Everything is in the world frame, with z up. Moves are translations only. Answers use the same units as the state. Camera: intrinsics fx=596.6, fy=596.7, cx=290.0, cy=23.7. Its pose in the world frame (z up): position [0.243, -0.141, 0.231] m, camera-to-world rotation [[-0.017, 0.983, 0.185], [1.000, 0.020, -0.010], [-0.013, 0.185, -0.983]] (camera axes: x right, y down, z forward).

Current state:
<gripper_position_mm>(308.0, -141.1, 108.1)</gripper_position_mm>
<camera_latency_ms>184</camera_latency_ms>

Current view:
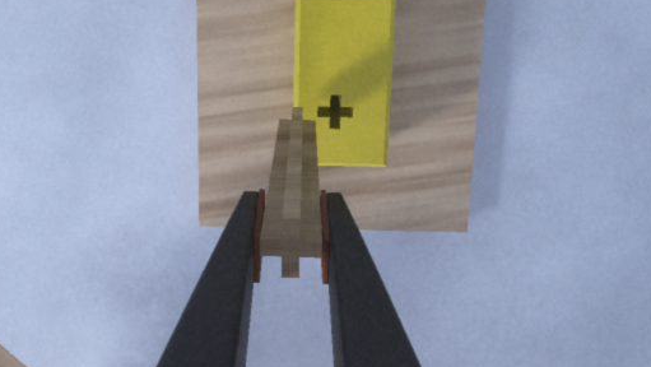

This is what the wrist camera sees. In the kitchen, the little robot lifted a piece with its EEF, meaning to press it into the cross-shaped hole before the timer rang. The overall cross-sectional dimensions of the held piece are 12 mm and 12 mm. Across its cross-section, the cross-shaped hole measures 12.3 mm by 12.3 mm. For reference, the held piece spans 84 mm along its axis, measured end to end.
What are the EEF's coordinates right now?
(308.0, -141.1, 108.1)

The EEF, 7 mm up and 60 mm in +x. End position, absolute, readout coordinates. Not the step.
(368.0, -141.1, 115.1)
